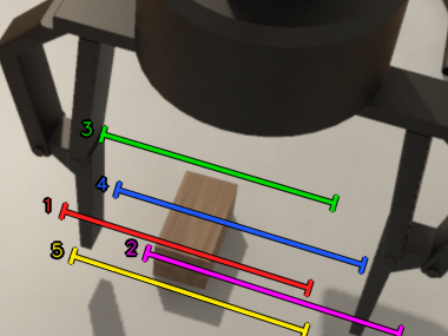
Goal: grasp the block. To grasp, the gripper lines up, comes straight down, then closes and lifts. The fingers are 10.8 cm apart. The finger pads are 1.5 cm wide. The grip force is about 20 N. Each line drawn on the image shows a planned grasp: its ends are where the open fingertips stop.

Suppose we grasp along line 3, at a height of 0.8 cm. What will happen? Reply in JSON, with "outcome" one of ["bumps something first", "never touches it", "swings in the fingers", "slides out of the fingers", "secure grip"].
{"outcome": "never touches it"}
